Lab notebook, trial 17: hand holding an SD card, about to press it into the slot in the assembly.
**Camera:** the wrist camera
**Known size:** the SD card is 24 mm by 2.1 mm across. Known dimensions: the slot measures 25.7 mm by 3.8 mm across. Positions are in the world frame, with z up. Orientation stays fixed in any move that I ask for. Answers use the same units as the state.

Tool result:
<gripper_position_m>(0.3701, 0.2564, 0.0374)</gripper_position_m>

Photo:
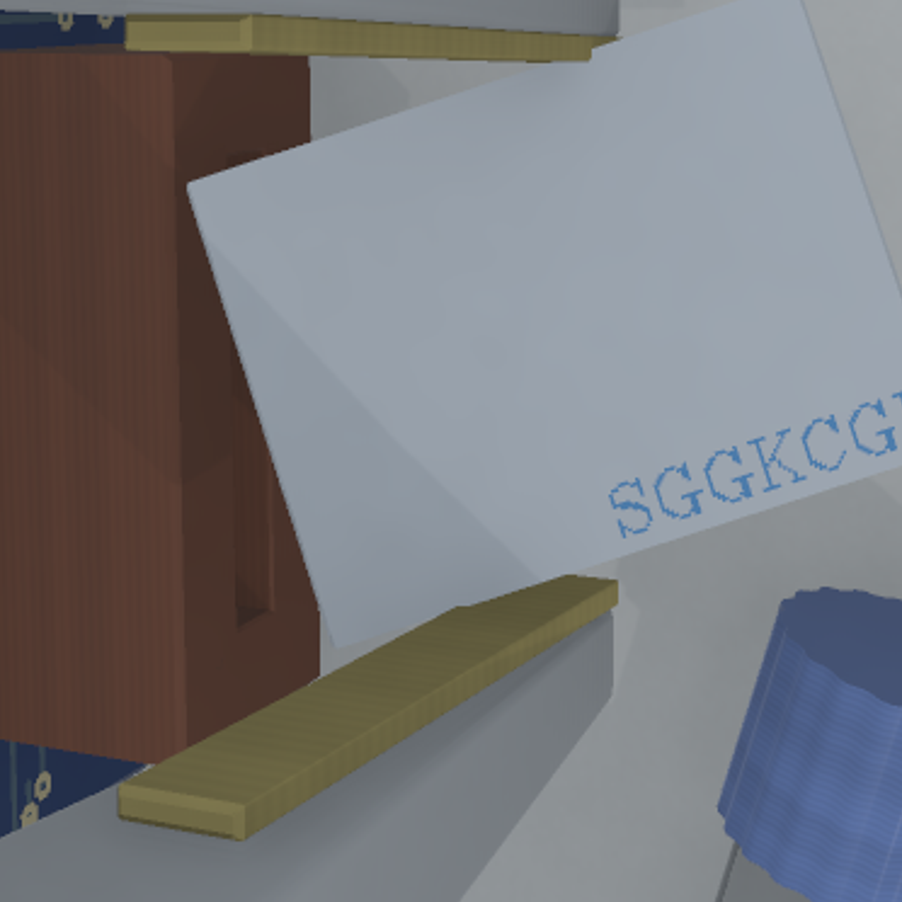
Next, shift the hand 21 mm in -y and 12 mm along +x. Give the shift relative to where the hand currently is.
(0.0120, -0.0210, 0.0000)
